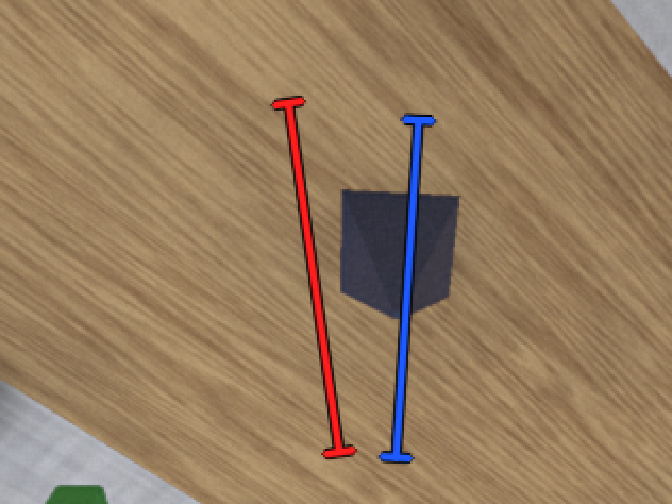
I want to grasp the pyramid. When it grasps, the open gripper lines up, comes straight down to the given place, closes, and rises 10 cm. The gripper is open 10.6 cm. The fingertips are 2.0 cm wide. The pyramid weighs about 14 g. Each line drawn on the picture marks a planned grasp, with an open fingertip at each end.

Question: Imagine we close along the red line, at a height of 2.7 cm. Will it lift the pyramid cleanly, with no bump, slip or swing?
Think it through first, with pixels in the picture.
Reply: Open fingertips: [288, 103] and [339, 452]
Way in: clear.
Between the pads: nothing. They close 0.5 cm to the side of it.
Answer: No.
